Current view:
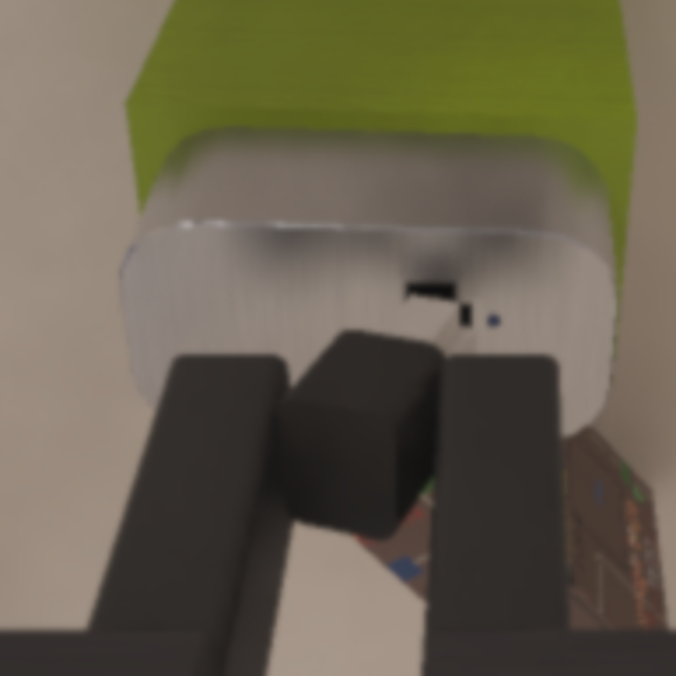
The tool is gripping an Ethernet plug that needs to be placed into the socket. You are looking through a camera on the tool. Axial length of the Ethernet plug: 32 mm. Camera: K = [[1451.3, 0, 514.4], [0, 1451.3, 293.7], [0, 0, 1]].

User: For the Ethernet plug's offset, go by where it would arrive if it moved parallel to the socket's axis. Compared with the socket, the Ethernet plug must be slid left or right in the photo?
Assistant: Left

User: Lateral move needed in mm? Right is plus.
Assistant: -1 mm

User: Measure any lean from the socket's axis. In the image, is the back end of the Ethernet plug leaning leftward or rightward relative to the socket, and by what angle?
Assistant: Leftward, 18°

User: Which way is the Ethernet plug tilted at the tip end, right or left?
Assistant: Right

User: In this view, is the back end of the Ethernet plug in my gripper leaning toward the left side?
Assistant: Yes

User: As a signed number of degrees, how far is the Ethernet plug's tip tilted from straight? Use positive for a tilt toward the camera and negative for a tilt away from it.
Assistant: -6°

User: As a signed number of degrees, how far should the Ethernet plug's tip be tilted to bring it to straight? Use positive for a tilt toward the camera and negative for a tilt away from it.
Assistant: +6°

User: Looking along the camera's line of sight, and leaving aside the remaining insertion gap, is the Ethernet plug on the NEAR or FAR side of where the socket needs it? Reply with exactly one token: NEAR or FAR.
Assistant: NEAR

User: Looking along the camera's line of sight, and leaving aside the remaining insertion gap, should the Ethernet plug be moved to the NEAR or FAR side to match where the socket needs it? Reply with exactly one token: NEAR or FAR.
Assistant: FAR
